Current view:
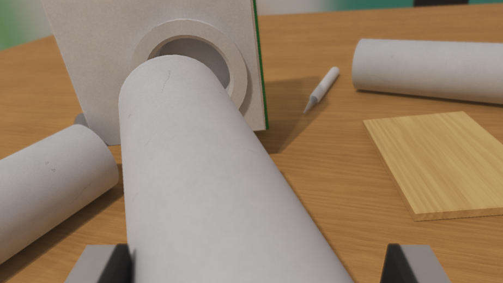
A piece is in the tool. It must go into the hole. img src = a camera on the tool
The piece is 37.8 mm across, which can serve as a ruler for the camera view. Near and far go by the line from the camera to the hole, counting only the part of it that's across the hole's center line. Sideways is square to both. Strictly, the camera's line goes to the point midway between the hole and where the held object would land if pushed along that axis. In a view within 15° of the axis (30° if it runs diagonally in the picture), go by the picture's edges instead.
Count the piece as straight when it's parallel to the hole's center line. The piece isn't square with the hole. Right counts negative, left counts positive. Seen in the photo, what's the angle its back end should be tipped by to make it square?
18°
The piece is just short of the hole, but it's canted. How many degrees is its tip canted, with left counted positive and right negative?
+18°
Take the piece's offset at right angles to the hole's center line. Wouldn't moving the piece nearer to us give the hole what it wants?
No
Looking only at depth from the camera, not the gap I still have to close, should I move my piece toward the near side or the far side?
Toward the far side.
